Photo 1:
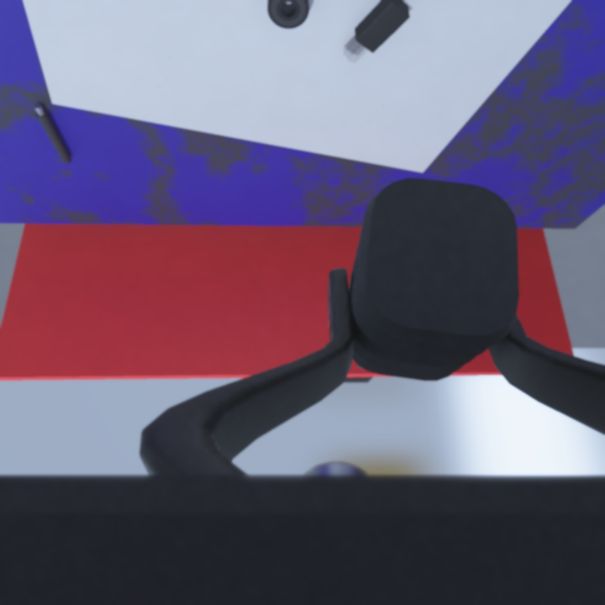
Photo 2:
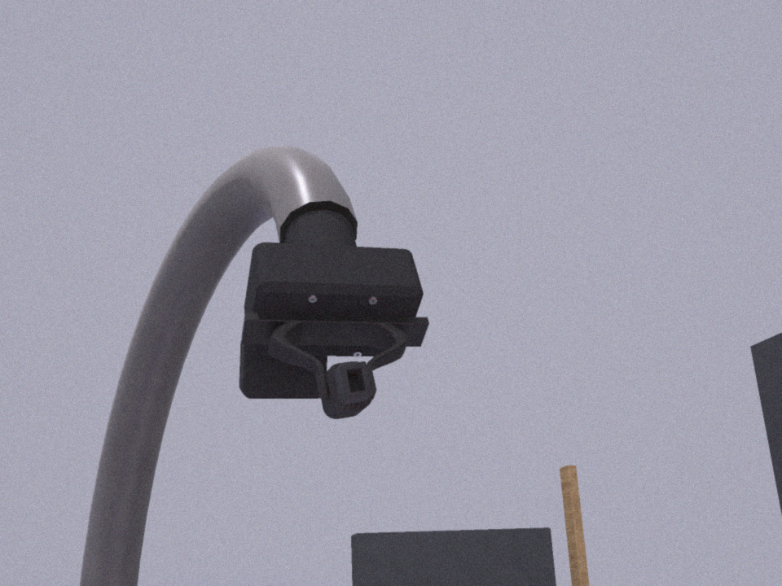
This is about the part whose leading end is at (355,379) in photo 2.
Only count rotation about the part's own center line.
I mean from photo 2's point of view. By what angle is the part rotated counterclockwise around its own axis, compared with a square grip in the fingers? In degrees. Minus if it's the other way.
8.2
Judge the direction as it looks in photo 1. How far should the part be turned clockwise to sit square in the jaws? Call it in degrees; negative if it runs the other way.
-8.2
